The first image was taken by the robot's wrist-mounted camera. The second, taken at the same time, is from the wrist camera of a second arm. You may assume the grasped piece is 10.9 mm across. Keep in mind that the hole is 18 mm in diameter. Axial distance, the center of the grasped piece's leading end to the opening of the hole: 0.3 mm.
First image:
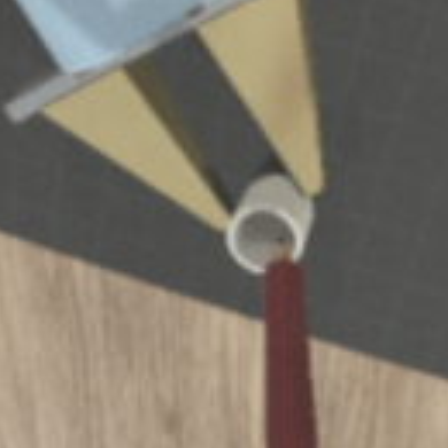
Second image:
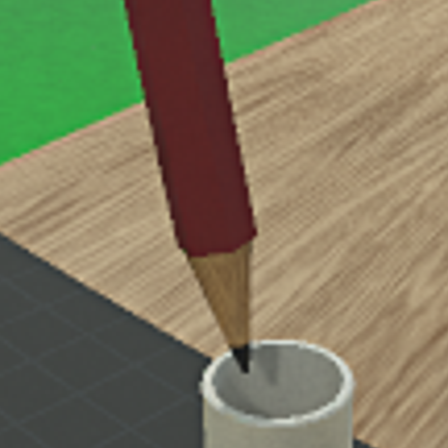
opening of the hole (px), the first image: (264,240)
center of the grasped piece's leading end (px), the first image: (280,239)
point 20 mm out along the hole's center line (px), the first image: (249,275)
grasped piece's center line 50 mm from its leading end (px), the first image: (285,342)
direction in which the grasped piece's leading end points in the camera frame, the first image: [-0.03, -0.43, 0.90]
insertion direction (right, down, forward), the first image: [0.16, -0.42, 0.89]
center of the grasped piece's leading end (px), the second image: (245,371)
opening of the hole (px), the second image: (277,379)
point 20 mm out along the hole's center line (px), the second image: (276,250)
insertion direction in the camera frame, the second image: [0.01, 0.94, 0.34]
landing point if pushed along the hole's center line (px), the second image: (245,373)
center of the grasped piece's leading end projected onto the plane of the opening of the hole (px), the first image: (280,239)
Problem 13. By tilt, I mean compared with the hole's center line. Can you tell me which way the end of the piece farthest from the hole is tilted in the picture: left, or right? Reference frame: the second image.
Left
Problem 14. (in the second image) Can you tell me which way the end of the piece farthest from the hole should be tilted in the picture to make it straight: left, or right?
Right
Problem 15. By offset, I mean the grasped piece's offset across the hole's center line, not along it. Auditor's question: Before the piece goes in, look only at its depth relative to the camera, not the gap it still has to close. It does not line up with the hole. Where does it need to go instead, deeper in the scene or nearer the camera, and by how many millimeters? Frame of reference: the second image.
Nearer the camera, 1.6 mm
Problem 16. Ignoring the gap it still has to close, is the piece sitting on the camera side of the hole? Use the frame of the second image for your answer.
No
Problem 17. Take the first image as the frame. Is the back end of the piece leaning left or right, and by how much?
Right, 11°
